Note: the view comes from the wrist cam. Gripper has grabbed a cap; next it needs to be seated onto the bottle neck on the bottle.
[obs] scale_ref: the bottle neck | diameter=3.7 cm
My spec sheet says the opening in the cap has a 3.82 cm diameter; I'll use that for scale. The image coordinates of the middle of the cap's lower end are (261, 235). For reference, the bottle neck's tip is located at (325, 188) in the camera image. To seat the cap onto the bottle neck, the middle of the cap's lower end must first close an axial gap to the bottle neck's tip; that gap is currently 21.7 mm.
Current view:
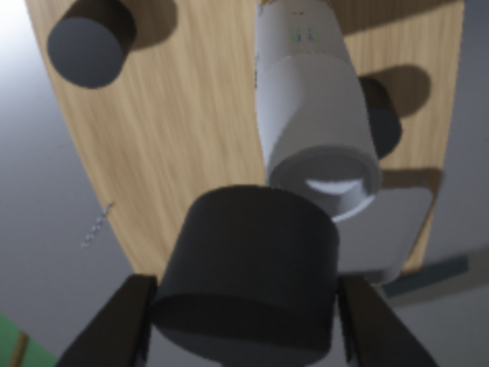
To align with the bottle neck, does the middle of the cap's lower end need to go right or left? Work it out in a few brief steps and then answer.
Leading end at (261, 235), bottle neck at (325, 188)
Gap along the axis ≈ 21.7 mm
Pushed straight on, it lands at (260, 180)
Its miss has a component of 63.8 px left
Scale that way ≈ 3.26 px/mm
Offset = 63.8 / 3.26 = 19.6 mm
So: Right

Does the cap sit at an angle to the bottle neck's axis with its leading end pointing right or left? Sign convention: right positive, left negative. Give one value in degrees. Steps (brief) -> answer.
Leading end at (261, 235)
30 mm back along its center line: (239, 332)
If it were straight, that would be at (264, 333)
The difference has a component of 24.4 px left
At about 4.39 px/mm, that's 24.4 / 4.39 = 5.6 mm
Its back end leans asin(5.6 / 30) = 11° that way, so its leading end points right
So: 11

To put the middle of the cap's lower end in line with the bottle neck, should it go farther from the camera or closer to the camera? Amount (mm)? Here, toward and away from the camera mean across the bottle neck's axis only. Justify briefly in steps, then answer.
Leading end at (261, 235), bottle neck at (325, 188)
Gap along the axis ≈ 21.7 mm
Pushed straight on, it lands at (260, 180)
Its miss has a component of 15.6 px closer to the camera
Scale that way ≈ 2.18 px/mm
Offset = 15.6 / 2.18 = 7.2 mm
So: Farther, 7.2 mm
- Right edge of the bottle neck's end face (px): (380, 181)
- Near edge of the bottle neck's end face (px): (323, 148)
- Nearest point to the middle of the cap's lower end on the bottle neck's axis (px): (334, 243)
